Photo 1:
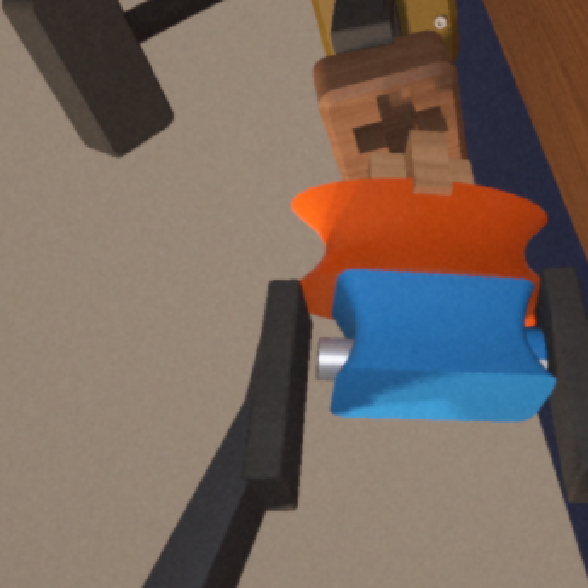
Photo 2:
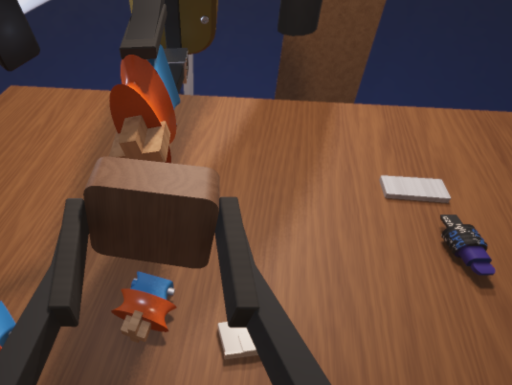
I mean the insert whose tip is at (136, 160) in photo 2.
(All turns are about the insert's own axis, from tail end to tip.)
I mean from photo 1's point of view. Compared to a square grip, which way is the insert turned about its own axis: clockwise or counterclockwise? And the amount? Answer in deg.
clockwise, 12 deg
